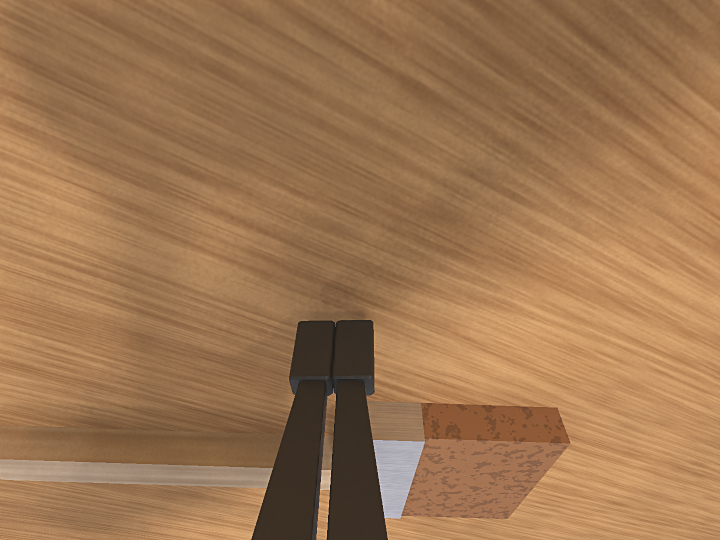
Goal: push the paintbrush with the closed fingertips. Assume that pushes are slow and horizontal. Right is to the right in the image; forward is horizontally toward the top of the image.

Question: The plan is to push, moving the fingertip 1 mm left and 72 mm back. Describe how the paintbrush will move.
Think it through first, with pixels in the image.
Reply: The push goes from (336, 329) to (341, 455).
In the image, it goes mostly down.
The center of mass is at (341, 464). Projected to the push's height, it's at (341, 459).
The push's line passes through the center of mass.
Pushing down, through the center of mass, slides it with almost no turn.
Answer: It slides along with almost no turn.
